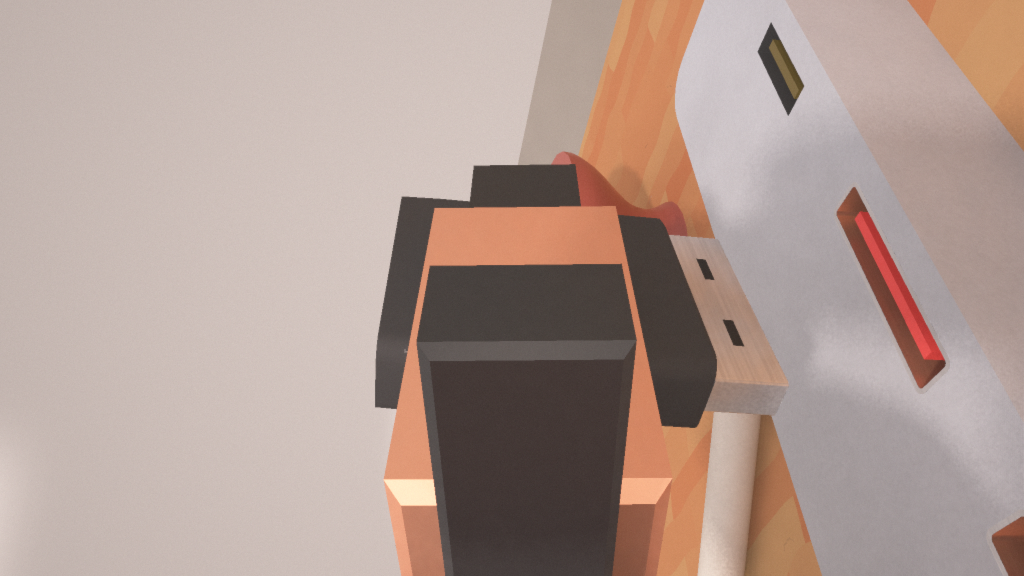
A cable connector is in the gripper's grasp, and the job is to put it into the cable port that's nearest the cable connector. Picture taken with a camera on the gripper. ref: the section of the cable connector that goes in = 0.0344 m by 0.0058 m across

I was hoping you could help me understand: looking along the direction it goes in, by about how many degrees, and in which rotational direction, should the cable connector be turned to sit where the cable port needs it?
14° clockwise
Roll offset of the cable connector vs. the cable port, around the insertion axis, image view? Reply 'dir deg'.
ccw 14
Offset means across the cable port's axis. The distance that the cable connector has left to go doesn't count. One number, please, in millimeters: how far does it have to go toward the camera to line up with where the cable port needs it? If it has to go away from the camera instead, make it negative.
+1 mm
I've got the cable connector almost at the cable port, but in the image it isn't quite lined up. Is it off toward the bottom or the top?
bottom
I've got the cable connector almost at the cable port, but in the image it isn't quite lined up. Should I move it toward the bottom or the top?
top
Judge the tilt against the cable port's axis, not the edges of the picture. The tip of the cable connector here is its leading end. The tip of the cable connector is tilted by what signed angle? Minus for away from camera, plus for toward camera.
+3°
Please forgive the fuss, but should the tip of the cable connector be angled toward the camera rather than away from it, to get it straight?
No
